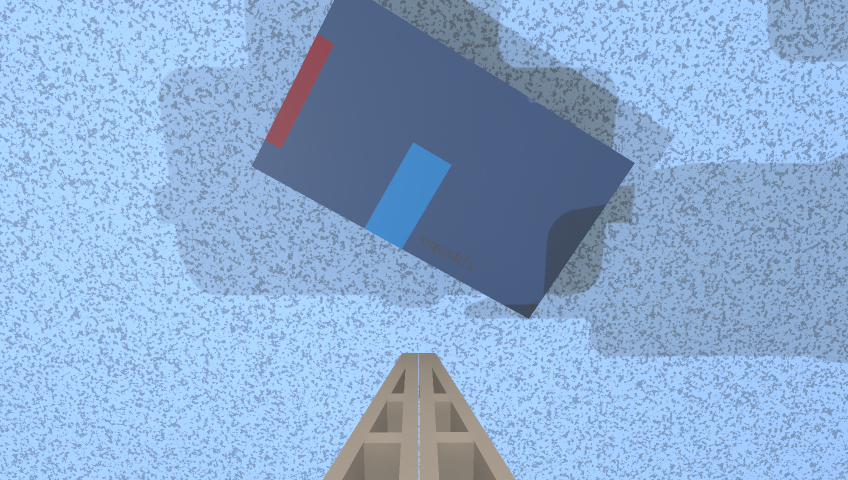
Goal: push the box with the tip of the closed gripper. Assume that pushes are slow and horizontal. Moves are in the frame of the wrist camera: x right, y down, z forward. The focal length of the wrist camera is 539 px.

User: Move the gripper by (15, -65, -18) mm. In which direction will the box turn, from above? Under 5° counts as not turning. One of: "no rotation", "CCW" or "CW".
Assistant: CCW

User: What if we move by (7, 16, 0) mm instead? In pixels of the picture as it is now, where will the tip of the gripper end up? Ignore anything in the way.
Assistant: (442, 415)

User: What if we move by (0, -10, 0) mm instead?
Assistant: (418, 323)

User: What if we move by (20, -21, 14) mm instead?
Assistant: (483, 281)

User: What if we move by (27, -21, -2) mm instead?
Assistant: (514, 285)
